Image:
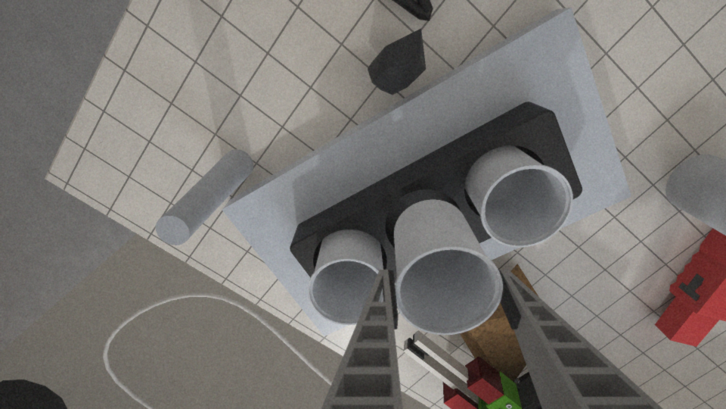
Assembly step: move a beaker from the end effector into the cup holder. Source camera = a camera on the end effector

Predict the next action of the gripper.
Shift the beaker 5.9 mm away from the camera. Then push it straight in.
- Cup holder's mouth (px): (423, 225)
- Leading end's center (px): (430, 233)
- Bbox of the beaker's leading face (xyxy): [394, 199, 467, 263]
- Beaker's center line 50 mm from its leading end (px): (446, 288)
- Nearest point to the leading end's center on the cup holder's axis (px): (429, 243)
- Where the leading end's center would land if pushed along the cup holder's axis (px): (424, 216)
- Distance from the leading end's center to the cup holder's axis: 6.4 mm
